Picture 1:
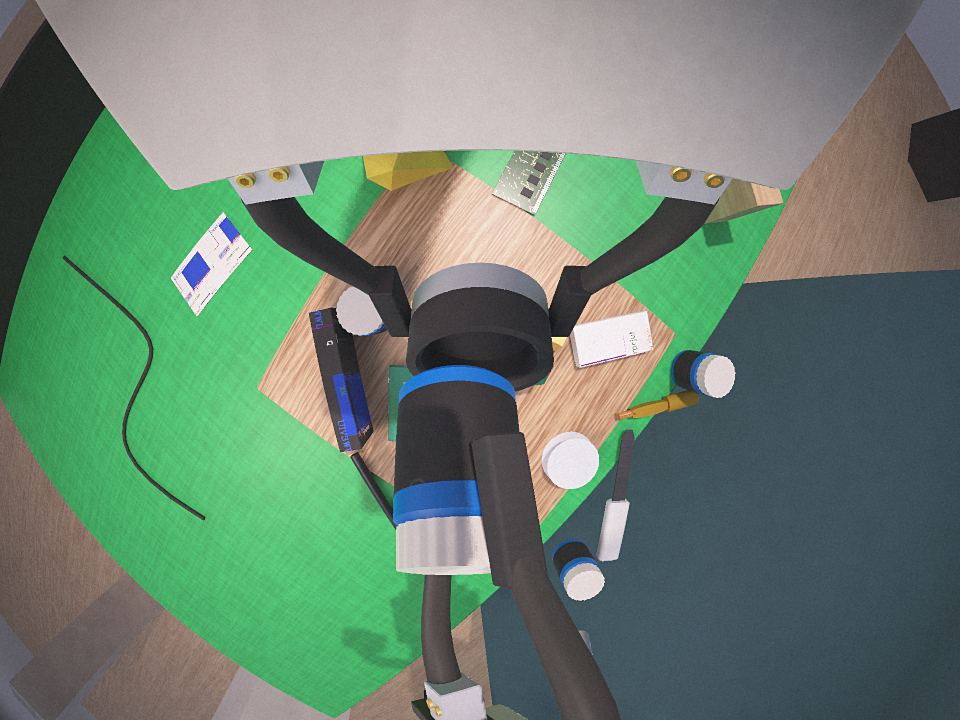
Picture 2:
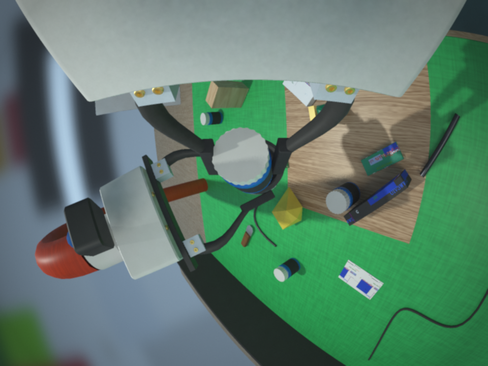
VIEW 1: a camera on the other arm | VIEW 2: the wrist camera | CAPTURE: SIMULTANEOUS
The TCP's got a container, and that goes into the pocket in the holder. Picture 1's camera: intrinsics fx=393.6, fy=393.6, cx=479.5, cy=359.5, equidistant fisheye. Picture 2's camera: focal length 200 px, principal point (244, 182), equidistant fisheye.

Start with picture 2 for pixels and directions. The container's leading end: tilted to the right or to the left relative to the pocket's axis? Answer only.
right

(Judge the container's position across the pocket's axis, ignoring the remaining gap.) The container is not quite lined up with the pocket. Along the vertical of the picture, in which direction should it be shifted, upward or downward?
Upward

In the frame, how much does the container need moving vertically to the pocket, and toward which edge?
11.0 mm, toward the top edge
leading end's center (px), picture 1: (457, 393)
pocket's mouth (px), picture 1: (480, 366)
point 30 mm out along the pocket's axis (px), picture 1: (480, 446)
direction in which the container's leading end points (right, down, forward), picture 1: [-0.05, -0.82, 0.57]
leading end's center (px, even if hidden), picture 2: (251, 172)
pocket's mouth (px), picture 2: (257, 164)
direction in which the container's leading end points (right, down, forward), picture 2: [0.17, 0.15, 0.97]
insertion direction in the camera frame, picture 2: [0.06, 0.16, 0.99]
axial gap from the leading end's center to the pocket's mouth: 15.0 mm
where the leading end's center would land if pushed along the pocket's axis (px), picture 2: (251, 175)
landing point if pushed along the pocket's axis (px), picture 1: (458, 353)

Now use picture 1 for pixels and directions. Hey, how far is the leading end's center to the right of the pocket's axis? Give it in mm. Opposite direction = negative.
-7.7

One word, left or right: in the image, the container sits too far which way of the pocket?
left
